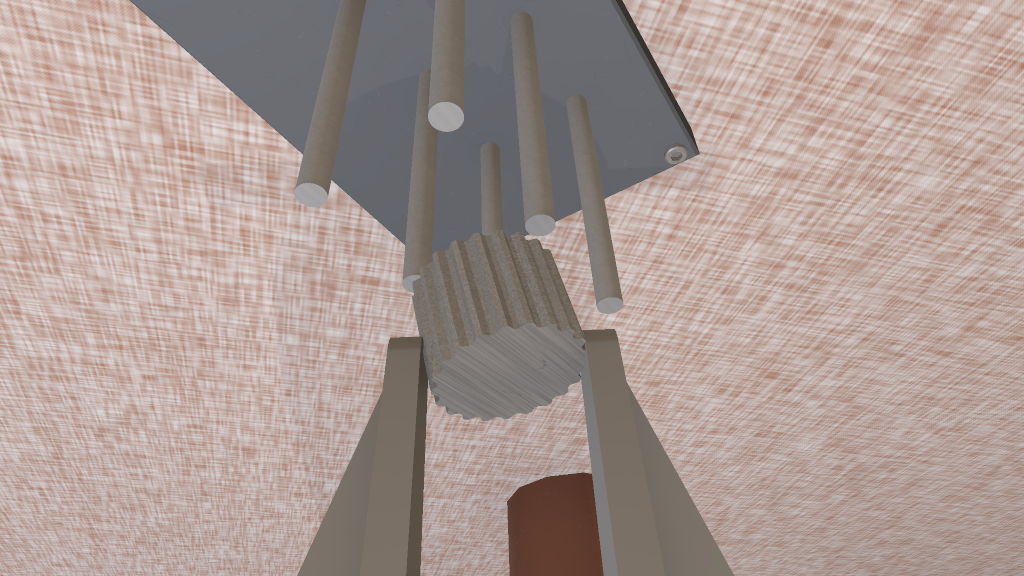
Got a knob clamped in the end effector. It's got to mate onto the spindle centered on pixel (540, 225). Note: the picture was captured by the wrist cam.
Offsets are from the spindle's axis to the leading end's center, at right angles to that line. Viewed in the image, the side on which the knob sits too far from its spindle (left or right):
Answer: Left
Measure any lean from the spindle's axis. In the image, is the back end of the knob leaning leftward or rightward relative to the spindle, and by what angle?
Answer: Rightward, 12°
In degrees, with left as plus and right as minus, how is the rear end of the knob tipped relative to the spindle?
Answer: -12°
